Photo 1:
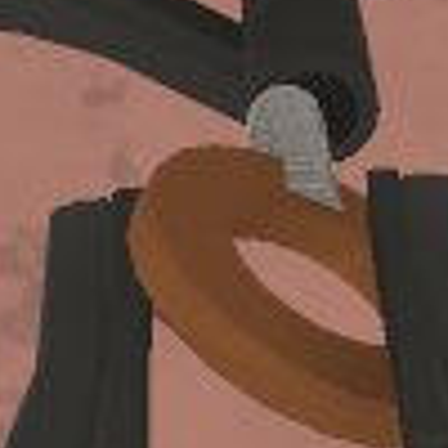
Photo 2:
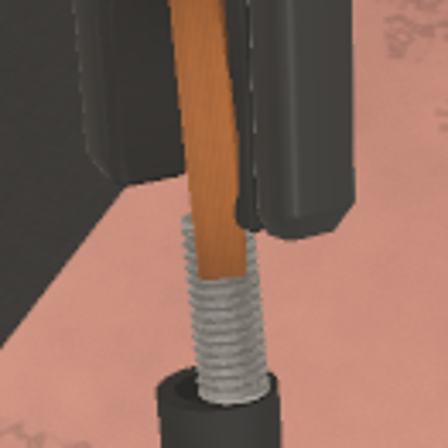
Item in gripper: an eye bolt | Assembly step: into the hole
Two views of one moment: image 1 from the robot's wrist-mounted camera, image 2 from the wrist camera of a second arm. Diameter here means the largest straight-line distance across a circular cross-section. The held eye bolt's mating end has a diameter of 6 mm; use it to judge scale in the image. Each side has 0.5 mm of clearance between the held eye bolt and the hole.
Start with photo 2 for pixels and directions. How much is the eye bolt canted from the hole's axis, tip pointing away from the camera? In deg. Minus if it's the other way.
-2
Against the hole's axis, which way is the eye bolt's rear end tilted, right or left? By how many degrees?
left, 1°
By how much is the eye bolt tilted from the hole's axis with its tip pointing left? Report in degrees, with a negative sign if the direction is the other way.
-1
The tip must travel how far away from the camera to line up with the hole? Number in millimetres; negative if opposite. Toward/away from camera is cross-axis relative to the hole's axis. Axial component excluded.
2.0
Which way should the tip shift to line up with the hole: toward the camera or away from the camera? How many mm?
away, 2.0 mm
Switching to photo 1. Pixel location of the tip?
(283, 116)
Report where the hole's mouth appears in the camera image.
(314, 111)
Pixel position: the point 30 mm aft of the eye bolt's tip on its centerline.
(326, 348)
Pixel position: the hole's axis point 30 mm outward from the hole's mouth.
(347, 343)
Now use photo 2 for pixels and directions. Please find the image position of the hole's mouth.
(217, 385)
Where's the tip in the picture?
(234, 391)
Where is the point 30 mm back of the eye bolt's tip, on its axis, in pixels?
(197, 15)
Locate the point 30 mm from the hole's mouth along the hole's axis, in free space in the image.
(186, 17)
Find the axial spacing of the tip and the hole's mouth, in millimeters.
0.2 mm
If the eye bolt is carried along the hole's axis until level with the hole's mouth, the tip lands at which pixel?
(234, 394)
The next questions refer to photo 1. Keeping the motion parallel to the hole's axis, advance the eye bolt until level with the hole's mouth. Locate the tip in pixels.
(283, 115)
